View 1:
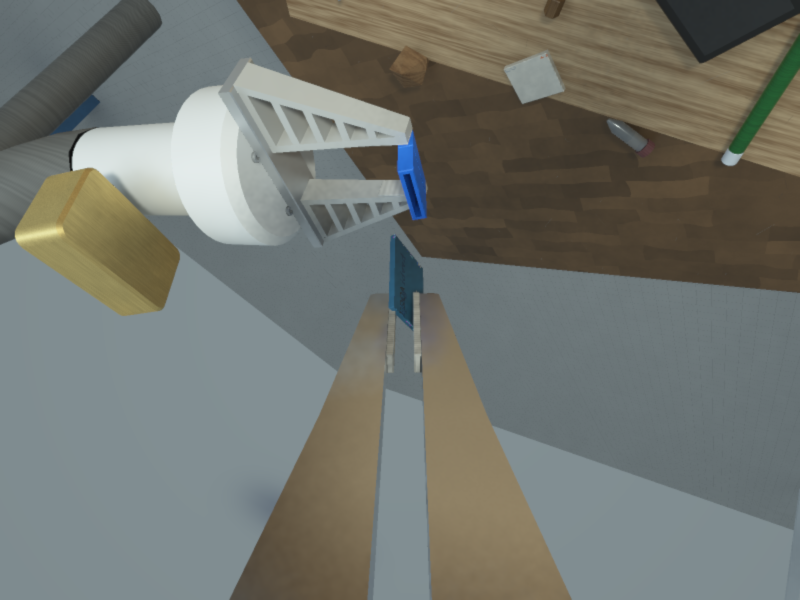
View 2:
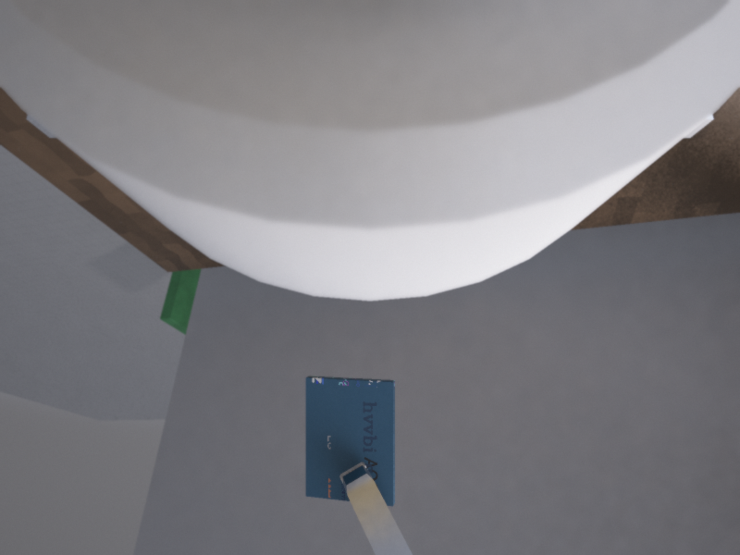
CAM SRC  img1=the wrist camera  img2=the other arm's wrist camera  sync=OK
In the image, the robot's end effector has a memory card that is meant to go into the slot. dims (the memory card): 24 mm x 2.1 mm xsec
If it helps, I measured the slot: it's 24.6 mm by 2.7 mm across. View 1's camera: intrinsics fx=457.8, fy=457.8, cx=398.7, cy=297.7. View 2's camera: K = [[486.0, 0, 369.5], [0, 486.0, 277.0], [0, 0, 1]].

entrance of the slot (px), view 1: [413, 196]
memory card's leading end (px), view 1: [407, 252]
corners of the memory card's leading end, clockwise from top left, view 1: [390, 235], [395, 233], [423, 268], [418, 269]
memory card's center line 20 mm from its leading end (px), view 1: [407, 295]
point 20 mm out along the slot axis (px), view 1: [413, 233]
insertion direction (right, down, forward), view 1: [0.01, -0.84, 0.54]
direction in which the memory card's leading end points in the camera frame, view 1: [0.01, -0.84, 0.54]
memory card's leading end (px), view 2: [349, 378]
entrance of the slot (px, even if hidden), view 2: [370, 286]
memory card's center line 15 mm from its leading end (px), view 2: [349, 435]
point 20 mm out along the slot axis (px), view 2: [370, 359]
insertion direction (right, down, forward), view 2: [0.00, -1.00, 0.01]
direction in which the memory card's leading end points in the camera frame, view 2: [0.00, -1.00, 0.01]
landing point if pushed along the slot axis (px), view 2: [349, 286]
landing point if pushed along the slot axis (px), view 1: [407, 207]
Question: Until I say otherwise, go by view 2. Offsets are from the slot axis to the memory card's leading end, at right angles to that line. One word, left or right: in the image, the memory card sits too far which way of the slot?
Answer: left
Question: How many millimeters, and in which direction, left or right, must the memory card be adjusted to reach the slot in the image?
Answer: 5.5 mm, right
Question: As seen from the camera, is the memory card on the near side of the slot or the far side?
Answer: near
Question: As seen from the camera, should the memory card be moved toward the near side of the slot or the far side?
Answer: far
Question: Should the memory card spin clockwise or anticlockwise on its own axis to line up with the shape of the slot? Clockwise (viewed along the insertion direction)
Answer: clockwise
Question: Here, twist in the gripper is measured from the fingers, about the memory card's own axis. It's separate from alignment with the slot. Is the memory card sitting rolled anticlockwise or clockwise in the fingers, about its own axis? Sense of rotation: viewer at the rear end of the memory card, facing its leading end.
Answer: anticlockwise
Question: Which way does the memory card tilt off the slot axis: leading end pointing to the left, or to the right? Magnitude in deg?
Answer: 0°
